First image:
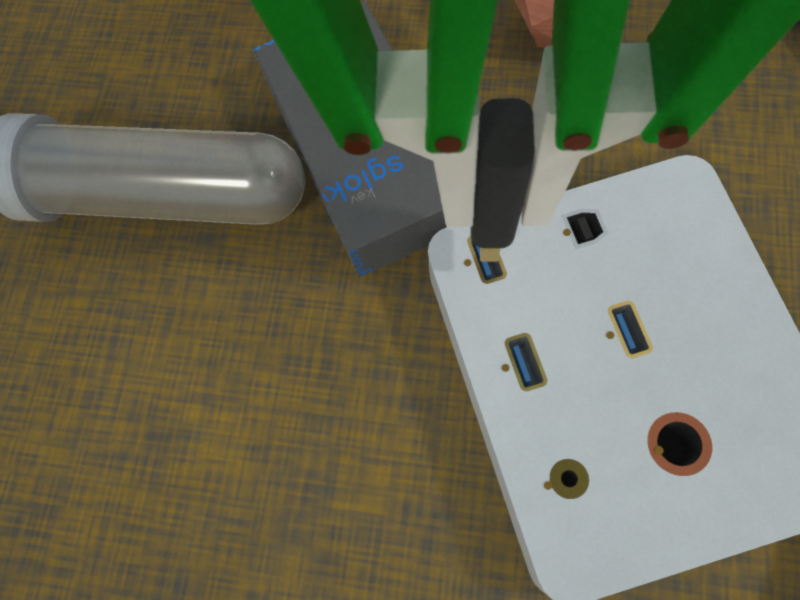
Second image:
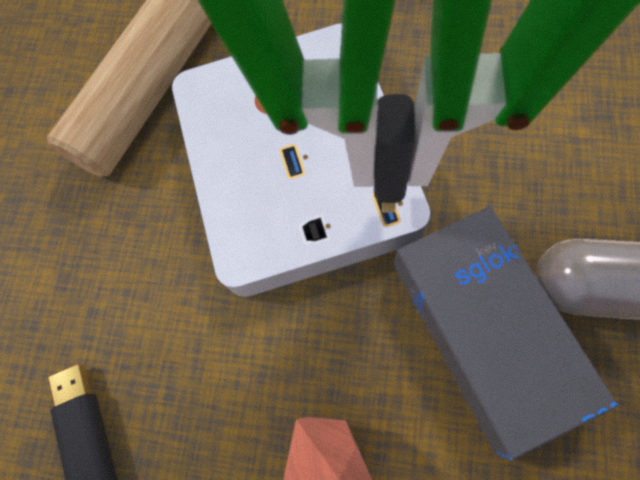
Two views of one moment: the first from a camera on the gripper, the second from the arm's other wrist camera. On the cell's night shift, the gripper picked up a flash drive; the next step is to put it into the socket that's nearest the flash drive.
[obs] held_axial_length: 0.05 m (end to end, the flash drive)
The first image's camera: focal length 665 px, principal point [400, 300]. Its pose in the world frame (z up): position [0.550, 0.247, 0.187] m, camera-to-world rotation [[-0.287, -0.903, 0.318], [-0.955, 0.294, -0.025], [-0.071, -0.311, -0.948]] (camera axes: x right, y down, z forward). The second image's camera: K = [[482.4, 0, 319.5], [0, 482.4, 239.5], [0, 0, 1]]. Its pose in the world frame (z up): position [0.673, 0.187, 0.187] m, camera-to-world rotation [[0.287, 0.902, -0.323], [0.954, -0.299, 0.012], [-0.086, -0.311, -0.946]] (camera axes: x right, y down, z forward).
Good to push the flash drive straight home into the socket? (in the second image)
No. Roll the flash drive 18 degrees counterclockwise, as seen from its tail end. Then push it straight in.
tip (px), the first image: [488, 239]
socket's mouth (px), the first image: [486, 257]
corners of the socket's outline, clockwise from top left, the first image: [470, 239], [488, 233], [504, 275], [485, 281]
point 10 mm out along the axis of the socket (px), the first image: [488, 242]
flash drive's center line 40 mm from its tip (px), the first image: [502, 159]
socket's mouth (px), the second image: [386, 207]
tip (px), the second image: [388, 196]
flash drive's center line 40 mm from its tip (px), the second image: [393, 138]
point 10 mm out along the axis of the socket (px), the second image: [387, 197]
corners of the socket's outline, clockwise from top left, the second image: [374, 195], [387, 190], [398, 221], [385, 225]
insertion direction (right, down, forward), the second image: [0.09, 0.31, 0.95]
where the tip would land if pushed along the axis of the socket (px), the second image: [386, 208]
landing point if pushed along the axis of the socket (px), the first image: [486, 256]
